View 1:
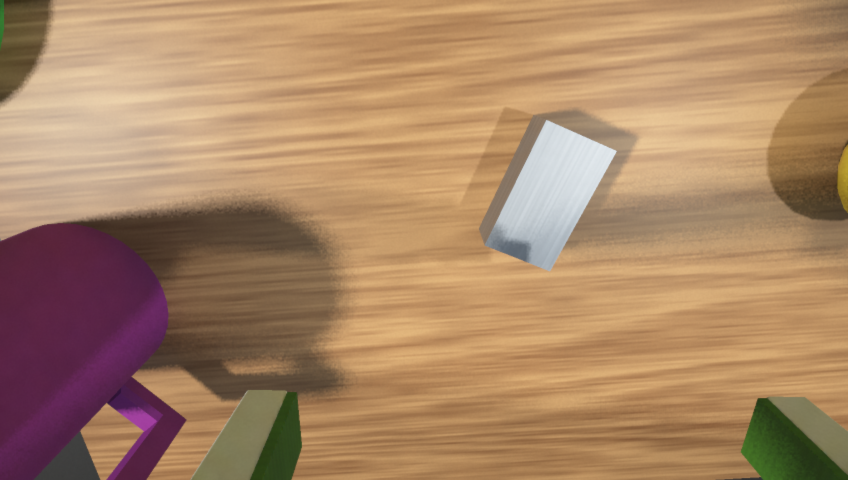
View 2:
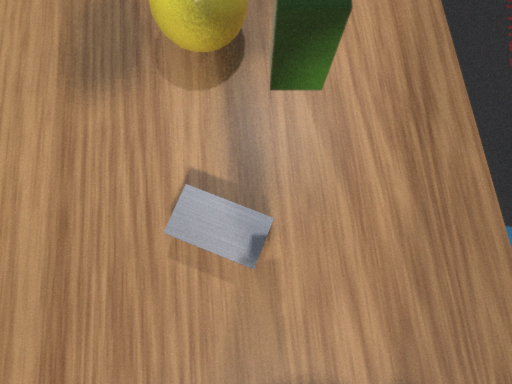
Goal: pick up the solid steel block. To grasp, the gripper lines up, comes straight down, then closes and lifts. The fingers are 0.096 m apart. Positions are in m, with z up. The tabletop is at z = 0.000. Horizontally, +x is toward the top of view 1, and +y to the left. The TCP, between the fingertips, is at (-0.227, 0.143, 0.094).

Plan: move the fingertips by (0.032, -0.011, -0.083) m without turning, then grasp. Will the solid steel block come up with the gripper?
Yes.
